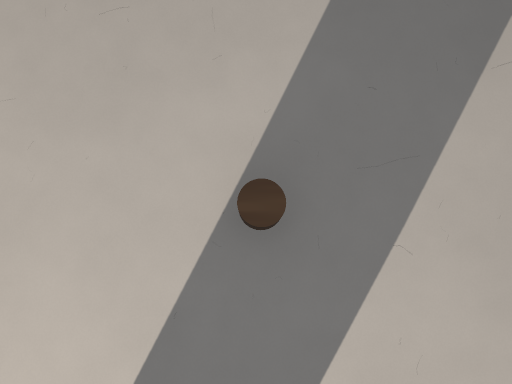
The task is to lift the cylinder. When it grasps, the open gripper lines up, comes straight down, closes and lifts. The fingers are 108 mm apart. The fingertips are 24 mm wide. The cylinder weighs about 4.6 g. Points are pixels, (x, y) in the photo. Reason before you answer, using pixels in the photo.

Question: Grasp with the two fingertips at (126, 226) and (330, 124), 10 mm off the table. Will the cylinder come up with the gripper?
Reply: Way in: clear.
The fingers overlap it by 10 mm from their tips.
They only catch its edge, so the first finger pushes it aside.
Answer: No.
